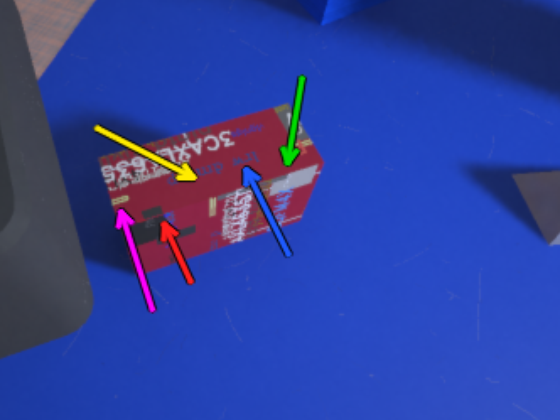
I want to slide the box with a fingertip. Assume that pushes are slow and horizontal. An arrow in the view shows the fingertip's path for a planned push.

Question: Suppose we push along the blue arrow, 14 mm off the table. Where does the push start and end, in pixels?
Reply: From [288, 254] to [246, 169]

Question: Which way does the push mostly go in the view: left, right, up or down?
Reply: up

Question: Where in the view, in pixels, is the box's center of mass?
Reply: [209, 192]

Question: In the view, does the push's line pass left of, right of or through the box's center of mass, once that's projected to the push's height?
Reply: Right of it

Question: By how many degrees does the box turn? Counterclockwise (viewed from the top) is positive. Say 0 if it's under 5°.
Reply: 46
